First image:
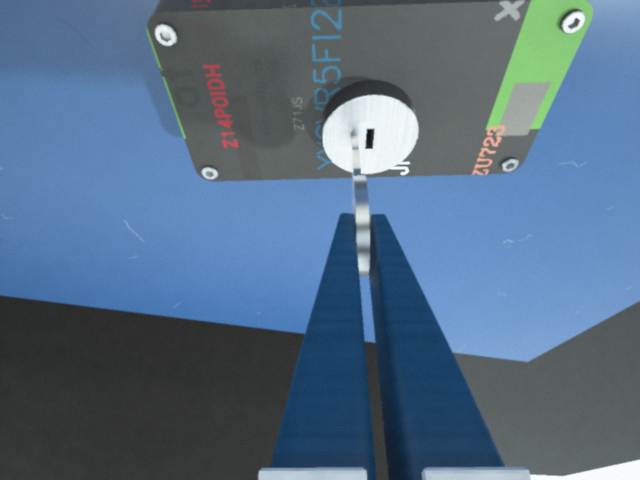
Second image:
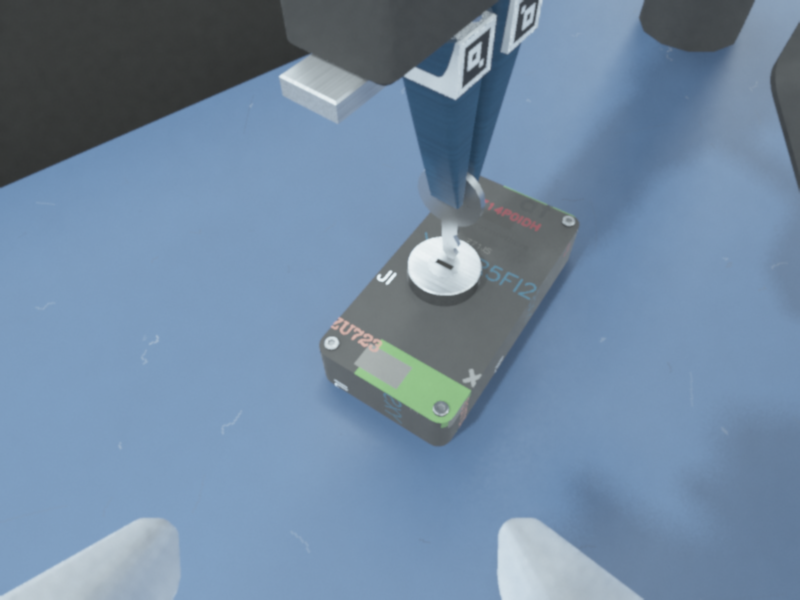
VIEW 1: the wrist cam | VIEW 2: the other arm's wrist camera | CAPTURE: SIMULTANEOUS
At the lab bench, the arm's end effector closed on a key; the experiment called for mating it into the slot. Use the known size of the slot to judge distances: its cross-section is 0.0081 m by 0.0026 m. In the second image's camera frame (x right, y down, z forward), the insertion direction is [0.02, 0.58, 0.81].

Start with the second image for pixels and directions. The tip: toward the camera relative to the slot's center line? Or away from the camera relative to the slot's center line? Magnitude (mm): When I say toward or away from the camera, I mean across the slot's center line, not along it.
Away, 4.1 mm
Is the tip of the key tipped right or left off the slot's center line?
Right
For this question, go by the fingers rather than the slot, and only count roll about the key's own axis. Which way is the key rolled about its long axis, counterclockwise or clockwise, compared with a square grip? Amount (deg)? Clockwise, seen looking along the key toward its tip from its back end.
Counterclockwise, 6°
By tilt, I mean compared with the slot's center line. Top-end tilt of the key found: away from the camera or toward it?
The top end is tilted 3° away from the camera.
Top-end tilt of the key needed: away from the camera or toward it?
The top end needs tilting 3° toward the camera.
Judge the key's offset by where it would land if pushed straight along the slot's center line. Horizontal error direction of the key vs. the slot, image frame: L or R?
R
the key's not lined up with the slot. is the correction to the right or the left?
to the left
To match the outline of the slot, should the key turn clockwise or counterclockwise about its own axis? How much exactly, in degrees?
Clockwise, 2°
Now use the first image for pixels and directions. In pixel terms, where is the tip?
(354, 138)
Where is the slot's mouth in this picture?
(369, 138)
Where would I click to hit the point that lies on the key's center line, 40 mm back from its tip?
(361, 244)
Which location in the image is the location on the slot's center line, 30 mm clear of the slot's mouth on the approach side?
(378, 207)
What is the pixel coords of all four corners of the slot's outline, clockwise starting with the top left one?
(366, 128), (374, 128), (372, 148), (365, 148)
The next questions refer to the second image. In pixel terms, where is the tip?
(451, 256)
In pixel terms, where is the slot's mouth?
(444, 264)
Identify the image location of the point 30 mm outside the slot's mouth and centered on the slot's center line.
(447, 215)
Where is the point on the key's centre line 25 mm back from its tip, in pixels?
(451, 213)
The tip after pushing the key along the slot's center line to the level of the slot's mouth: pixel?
(451, 257)
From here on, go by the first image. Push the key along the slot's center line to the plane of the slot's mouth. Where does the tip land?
(354, 137)
